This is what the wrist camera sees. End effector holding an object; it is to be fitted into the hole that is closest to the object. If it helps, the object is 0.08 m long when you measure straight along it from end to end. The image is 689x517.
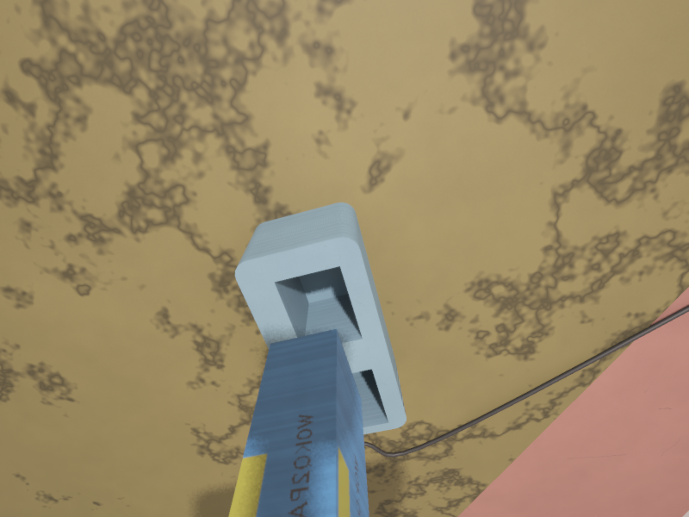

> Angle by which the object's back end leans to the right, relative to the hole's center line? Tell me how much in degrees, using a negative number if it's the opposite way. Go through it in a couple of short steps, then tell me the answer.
Tip at (317, 371)
30 mm back along its center line: (313, 442)
If it were straight, that would be at (313, 442)
The difference has a component of 0.0 px to the left
At about 3.29 px/mm, that's 0.0 / 3.29 = 0.0 mm
Its back end leans asin(0.0 / 30) = 0° that way
Answer: 0

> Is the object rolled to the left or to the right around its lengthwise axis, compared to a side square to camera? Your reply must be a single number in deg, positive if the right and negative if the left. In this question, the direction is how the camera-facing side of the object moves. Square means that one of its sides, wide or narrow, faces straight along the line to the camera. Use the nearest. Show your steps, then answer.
Across its tip, its midline runs from (288, 377) to (347, 365)
Square to the camera, that would run from (287, 369) to (348, 372)
So it's rolled about 20° to the left
Answer: -20

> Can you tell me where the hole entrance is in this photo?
(320, 311)

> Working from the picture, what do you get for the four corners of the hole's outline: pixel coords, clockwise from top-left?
(274, 282), (339, 266), (362, 338), (303, 351)

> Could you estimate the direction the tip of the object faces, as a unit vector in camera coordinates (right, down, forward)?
[0.00, -0.47, 0.88]

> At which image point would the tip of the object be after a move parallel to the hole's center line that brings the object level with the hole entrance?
(321, 313)
